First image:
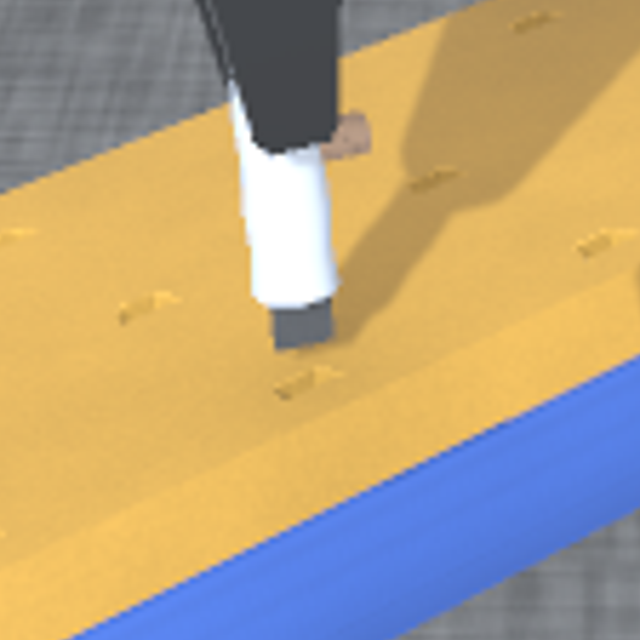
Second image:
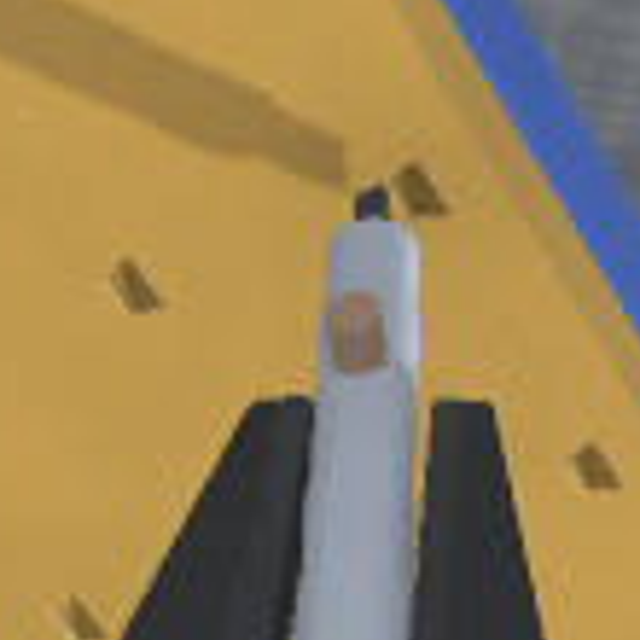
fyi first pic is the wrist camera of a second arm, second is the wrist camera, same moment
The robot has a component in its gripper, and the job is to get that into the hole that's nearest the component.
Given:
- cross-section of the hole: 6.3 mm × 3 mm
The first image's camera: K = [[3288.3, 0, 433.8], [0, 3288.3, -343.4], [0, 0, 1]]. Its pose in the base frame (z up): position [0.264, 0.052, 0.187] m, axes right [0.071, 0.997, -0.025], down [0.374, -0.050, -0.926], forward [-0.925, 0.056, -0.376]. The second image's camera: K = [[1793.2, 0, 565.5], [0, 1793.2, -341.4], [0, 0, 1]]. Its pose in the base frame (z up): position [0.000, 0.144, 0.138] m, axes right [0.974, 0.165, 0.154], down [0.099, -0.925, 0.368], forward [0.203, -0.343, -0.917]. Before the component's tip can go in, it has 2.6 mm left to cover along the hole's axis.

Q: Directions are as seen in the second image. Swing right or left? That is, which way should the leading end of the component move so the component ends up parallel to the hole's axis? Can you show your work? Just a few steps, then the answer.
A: Leading end at [374, 210]
30 mm back along its center line: [359, 537]
If it were straight, that would be at [318, 552]
The difference has a component of 37.7 px right
At about 15.87 px/mm, that's 37.7 / 15.87 = 2.4 mm
Its tail end leans asin(2.4 / 30) = 5° that way, so its leading end points left
Answer: Right
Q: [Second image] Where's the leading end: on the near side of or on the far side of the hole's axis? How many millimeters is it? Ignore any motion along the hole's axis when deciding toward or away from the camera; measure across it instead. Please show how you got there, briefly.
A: The second image: leading end at [374, 210], hole at [415, 194]
The first image: leading end at [301, 339], hole at [303, 381]
Let g be the gap along the axis, d the offset away from the second image's camera, and s the offset to the right in the second image
s ≈ -3.0 mm
In the second image it looks 1.5 mm out along the axis: 0.69 g + 0.73 d + 0.01 s = 1.5
In the first image it looks 0.4 mm across the axis (right is positive): -1.0 d - 0.04 s = 0.4
Solving: g = 2.5 mm, d = -0.3 mm
Answer: 0.3 mm to the near side
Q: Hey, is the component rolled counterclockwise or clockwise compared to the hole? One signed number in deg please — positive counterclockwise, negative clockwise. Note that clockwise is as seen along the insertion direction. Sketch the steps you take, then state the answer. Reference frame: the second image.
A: Across its leading end, its midline runs from [358, 211] to [390, 208]
Matched to the hole, that would run from [360, 216] to [389, 204]
So it's rolled about 21° clockwise
Answer: -21
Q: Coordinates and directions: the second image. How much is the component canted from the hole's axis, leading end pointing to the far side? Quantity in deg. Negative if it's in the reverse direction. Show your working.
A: Leading end at [374, 210]
30 mm back along its center line: [359, 537]
If it were straight, that would be at [318, 552]
The difference has a component of 17.6 px to the near side
At about 10.63 px/mm, that's 17.6 / 10.63 = 1.7 mm
Its tail end leans asin(1.7 / 30) = 3° that way, so its leading end points to the far side
Answer: +3
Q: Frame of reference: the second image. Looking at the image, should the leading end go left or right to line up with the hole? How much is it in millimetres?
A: 3.0 mm right
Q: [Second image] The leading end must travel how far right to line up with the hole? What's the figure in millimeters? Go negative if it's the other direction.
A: +3.0
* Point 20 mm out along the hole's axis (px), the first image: [267, 169]
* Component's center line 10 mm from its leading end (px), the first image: [290, 238]
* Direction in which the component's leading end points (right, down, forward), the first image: [0.08, 0.95, 0.30]
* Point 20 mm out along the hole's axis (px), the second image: [387, 399]
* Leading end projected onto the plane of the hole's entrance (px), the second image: [378, 186]
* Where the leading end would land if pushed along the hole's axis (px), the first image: [305, 366]
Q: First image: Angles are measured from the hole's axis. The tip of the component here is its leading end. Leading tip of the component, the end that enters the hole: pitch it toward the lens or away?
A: Toward the lens
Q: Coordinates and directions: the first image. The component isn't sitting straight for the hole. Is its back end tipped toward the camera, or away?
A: Toward
